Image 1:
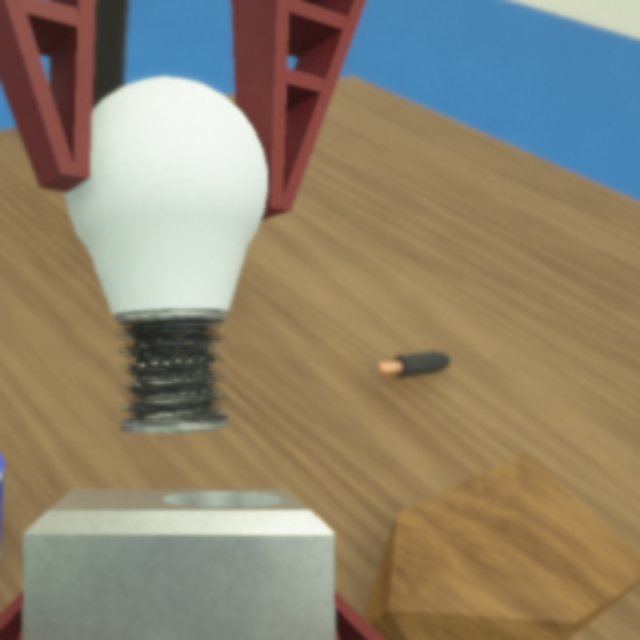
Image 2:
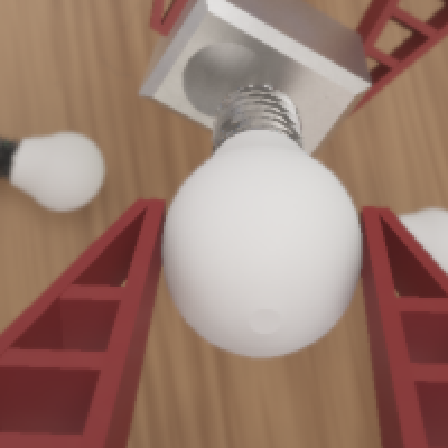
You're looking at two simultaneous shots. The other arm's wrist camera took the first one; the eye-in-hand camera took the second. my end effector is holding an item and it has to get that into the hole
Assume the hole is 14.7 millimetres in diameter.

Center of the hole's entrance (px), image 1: [222, 498]
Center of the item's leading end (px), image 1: [174, 428]
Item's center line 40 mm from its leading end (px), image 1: [163, 98]
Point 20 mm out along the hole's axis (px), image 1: [222, 335]
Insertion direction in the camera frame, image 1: [0.00, 1.00, -0.04]
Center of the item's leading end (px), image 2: [257, 121]
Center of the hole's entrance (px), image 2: [225, 82]
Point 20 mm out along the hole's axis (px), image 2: [216, 149]
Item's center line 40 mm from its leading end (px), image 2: [264, 311]
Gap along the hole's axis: 8.6 mm
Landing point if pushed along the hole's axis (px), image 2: [258, 94]
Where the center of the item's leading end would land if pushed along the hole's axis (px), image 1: [174, 499]
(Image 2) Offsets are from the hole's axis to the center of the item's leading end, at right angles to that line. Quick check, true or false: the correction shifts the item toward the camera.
True
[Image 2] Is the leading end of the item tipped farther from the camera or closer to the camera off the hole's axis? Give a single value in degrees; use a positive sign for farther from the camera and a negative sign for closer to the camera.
1
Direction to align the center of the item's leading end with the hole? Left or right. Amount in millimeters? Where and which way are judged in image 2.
Left, 5.7 mm
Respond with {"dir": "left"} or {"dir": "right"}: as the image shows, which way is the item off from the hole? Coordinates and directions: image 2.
{"dir": "right"}
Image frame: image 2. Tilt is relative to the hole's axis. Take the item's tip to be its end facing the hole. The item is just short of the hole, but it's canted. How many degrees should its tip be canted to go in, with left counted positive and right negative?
-3°
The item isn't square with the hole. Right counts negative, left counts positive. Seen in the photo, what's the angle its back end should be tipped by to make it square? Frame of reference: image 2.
3°
